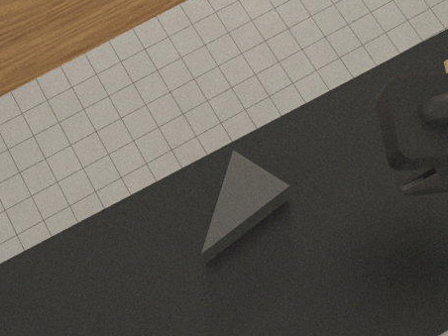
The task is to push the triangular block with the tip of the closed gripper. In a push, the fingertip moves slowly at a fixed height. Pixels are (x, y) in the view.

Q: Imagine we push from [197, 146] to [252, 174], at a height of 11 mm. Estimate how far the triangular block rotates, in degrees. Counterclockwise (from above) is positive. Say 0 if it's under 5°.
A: -42
